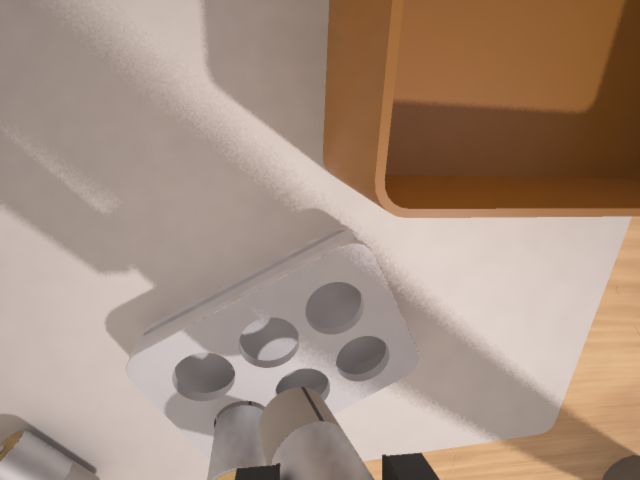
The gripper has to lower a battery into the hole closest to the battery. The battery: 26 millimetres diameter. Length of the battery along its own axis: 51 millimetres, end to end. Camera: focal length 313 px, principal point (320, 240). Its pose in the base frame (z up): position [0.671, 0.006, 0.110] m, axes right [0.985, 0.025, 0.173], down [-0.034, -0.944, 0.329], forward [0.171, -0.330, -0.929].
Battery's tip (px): (293, 420)
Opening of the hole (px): (269, 343)
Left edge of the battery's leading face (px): (258, 431)
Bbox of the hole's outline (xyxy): [238, 317, 299, 367]
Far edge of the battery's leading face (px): (296, 451)
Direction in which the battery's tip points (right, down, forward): [-0.36, -0.11, 0.92]
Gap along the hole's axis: 35 mm
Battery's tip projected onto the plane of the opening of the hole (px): (286, 356)
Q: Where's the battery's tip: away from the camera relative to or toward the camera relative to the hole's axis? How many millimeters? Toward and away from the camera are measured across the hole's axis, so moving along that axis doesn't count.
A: Away, 8 mm
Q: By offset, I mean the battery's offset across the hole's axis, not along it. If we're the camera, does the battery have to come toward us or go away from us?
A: toward us
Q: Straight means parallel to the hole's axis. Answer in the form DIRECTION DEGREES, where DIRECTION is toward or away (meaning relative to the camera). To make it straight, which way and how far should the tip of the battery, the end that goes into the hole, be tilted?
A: toward 12
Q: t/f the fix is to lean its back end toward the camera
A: false
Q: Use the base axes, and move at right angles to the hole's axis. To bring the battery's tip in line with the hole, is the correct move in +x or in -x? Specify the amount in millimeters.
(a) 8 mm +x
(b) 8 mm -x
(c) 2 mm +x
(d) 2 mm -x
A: b
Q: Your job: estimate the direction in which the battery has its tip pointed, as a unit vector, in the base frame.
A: [-0.20, -0.21, -0.96]
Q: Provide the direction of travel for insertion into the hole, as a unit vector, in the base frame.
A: [0.00, 0.00, -1.00]
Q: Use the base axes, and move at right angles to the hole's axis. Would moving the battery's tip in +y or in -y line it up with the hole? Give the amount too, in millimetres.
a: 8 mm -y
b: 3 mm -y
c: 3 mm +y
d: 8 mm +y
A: d
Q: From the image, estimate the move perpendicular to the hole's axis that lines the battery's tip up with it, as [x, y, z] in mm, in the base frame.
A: [-7.5, 8.0, 0.0]
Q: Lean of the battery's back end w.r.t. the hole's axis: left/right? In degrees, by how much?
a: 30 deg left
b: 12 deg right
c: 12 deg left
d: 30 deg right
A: b
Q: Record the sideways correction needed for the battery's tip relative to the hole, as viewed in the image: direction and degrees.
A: Right, 12°
